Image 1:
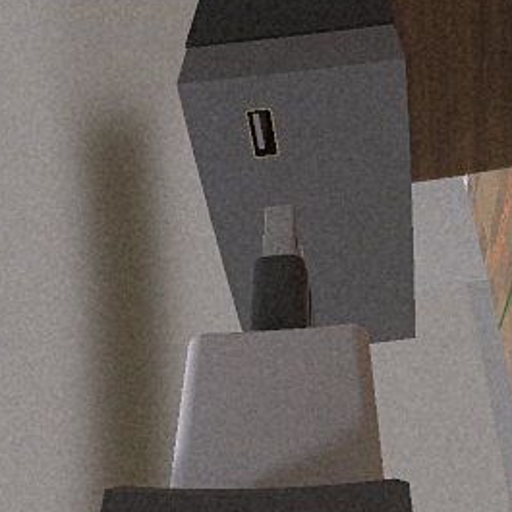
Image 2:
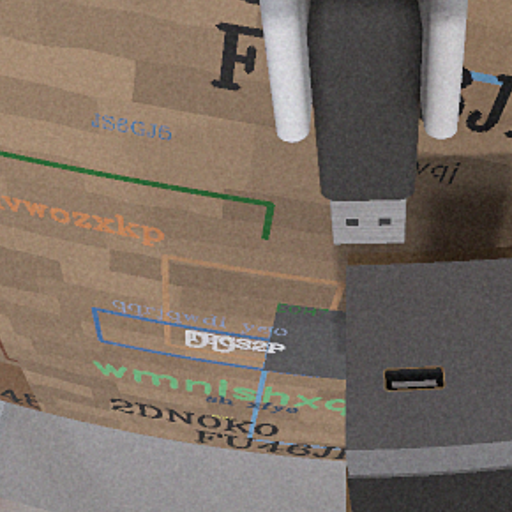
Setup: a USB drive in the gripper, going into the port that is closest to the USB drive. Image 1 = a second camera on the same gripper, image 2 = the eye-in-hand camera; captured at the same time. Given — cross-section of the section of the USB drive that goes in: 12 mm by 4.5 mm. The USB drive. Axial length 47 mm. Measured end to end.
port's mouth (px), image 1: (262, 133)
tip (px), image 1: (284, 231)
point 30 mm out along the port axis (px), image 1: (257, 224)
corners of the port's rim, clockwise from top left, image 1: (246, 111), (269, 108), (277, 154), (255, 156)
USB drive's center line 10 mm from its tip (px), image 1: (283, 276)
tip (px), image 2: (368, 234)
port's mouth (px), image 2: (414, 378)
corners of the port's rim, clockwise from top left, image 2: (384, 369), (442, 367), (444, 387), (385, 390)
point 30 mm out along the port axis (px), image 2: (421, 303)
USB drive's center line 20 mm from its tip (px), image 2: (367, 146)
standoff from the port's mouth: 42.2 mm
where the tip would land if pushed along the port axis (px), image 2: (371, 355)
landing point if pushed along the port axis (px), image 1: (285, 96)
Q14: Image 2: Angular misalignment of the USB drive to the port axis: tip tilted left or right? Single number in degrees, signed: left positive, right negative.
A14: 0
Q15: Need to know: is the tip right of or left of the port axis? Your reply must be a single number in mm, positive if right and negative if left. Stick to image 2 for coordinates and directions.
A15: -9.5
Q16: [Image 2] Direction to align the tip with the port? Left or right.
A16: right
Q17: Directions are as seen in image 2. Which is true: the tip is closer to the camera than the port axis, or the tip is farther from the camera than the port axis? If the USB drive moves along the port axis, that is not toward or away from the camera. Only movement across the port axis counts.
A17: farther
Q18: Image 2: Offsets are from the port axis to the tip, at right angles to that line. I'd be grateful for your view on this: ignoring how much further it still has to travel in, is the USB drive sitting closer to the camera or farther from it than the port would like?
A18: farther
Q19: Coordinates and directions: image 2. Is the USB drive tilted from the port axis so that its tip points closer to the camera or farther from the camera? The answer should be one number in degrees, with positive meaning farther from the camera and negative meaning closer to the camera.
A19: 0
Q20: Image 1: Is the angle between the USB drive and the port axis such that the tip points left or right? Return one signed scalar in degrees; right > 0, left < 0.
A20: 0
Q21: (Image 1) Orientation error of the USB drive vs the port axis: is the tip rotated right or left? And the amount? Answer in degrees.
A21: 0 degrees
